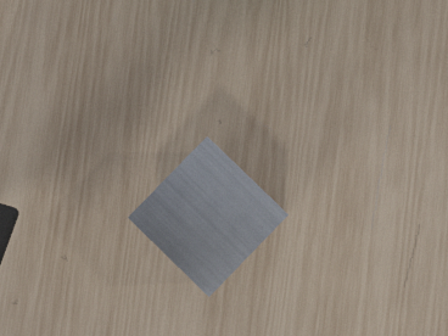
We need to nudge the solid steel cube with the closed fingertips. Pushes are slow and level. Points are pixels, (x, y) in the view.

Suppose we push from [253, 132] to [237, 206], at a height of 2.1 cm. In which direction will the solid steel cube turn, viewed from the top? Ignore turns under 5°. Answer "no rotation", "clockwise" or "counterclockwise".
clockwise
